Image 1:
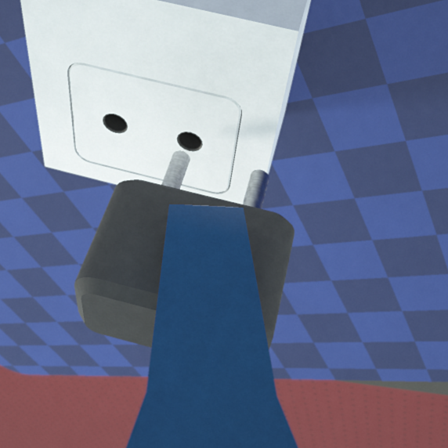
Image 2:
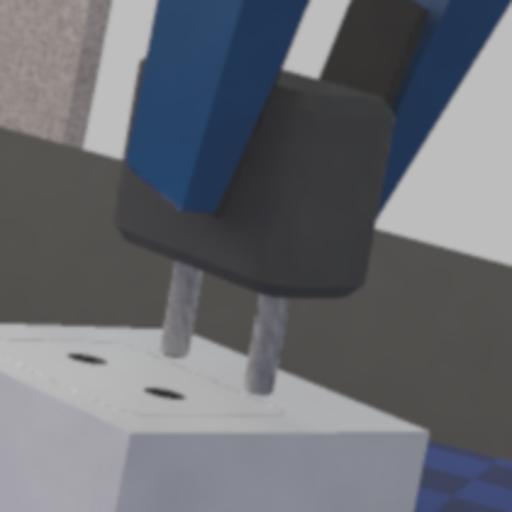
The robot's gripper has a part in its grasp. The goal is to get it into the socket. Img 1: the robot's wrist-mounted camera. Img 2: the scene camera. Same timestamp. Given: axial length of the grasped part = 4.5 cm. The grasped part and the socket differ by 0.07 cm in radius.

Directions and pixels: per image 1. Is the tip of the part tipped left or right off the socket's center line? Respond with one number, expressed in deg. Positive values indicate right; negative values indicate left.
-1

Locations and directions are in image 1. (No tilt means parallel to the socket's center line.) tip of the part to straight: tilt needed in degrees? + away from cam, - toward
+2°

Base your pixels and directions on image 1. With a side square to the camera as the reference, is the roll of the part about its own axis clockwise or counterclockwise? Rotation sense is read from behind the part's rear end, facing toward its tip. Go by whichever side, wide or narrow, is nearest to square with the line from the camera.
counterclockwise

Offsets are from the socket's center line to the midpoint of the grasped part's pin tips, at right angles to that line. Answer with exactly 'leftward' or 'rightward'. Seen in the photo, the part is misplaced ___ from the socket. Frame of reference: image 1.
rightward

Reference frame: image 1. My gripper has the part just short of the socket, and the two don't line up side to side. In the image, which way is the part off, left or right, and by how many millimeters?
Right, 18.1 mm

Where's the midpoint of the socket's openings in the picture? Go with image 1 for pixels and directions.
[152, 132]

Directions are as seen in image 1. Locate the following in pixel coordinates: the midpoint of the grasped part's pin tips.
[220, 165]

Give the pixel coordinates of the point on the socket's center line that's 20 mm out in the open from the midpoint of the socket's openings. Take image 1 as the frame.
[125, 192]

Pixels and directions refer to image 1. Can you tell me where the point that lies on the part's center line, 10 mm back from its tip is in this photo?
[210, 197]

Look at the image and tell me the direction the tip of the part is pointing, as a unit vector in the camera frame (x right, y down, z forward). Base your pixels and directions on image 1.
[0.25, -0.76, 0.60]

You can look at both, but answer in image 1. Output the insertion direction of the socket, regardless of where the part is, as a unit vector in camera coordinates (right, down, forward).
[0.25, -0.73, 0.64]

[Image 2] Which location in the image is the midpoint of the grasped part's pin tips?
[214, 373]

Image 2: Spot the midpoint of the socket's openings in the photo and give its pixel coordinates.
[125, 375]

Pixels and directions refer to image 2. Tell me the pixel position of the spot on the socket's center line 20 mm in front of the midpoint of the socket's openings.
[150, 247]

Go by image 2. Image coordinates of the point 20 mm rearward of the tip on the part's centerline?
[238, 240]

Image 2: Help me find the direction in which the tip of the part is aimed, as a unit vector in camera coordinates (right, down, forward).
[-0.17, 0.98, 0.08]

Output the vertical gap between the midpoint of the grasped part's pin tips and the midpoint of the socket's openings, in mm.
5.6

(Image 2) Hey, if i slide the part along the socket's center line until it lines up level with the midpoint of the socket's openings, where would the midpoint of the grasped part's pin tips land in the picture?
[207, 411]

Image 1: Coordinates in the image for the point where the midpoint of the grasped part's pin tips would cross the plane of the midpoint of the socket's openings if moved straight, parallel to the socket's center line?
[226, 148]

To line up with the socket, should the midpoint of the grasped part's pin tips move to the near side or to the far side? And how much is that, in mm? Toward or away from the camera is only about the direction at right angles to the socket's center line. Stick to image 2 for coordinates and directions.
13.2 mm to the far side

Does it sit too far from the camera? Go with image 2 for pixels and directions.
No.
